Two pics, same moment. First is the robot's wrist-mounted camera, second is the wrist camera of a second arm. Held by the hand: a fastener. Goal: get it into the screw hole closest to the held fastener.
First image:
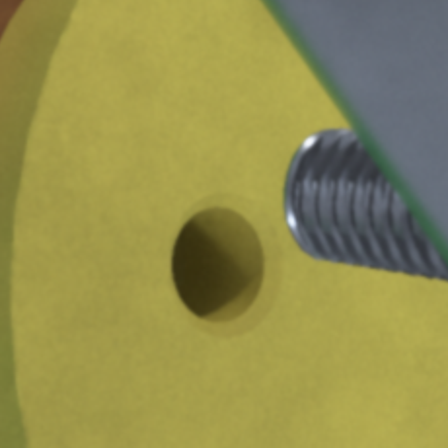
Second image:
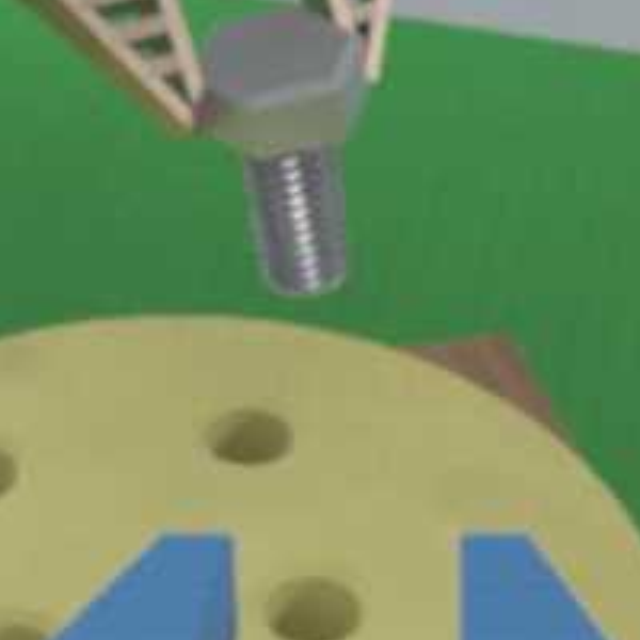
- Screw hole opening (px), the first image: (227, 264)
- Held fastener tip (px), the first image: (326, 193)
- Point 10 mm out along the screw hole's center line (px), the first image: (269, 264)
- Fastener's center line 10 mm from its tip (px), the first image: (393, 200)
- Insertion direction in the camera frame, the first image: [-0.54, 0.16, 0.83]
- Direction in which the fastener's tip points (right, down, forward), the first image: [-0.63, 0.02, 0.78]
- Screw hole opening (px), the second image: (248, 428)
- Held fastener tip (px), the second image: (306, 268)
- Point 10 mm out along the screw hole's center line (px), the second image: (249, 385)
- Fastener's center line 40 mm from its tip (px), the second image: (278, 71)
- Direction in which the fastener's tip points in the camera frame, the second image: [0.05, 0.65, 0.76]
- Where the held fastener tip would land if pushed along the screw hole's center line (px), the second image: (301, 408)
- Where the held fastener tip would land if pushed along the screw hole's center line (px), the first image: (181, 204)
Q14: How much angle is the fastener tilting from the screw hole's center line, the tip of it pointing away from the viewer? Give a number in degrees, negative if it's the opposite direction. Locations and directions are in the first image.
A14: -6
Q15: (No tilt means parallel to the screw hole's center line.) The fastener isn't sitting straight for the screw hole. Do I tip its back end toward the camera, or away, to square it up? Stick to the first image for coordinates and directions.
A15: Toward
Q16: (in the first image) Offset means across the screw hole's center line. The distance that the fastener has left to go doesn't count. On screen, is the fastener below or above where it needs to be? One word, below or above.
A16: above
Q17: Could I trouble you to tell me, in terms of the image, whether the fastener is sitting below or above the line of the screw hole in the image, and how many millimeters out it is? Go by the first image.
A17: Above, 9 mm
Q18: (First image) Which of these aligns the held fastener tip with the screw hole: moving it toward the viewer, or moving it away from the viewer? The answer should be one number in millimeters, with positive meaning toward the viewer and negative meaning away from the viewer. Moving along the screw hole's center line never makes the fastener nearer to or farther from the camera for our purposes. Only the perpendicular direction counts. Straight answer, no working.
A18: -8
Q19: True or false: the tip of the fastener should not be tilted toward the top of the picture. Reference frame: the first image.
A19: True
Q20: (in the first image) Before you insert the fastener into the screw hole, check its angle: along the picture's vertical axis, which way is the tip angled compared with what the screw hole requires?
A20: Up
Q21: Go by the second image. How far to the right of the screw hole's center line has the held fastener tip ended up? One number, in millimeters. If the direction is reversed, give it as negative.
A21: 10
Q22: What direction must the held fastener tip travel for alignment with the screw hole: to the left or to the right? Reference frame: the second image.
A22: Left
